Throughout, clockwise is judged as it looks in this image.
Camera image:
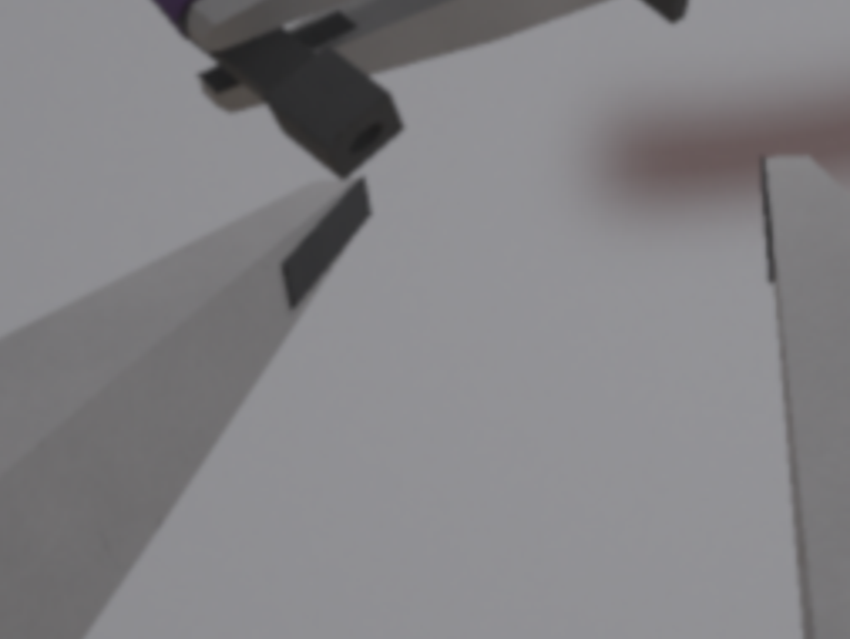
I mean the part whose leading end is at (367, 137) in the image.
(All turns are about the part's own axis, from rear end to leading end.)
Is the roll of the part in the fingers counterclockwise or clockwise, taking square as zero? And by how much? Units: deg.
Counterclockwise, 14°
